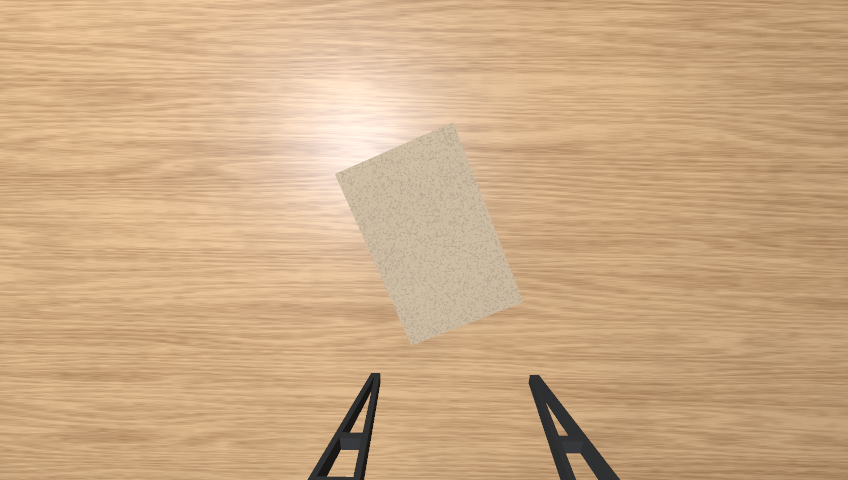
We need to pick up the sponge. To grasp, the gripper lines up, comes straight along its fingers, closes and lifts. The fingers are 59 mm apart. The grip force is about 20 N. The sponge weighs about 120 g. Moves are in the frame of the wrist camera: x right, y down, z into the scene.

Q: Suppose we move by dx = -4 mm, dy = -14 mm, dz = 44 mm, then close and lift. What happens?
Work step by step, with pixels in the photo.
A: Open fingertips: [384, 317] and [495, 318]
Their height above the table: 16 mm
Way in: clear.
The fingers overlap it by 11 mm from their tips.
They meet a corner or a slope.
That's too steep for friction to hold.
Answer: It slips out as the fingers close.

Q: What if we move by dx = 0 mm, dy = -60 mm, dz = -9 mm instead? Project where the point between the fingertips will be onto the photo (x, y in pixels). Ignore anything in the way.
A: [456, 227]

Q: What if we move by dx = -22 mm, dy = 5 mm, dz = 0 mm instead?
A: [399, 390]

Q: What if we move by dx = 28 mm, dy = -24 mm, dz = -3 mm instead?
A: [526, 318]

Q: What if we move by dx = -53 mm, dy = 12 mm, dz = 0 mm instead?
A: [322, 409]
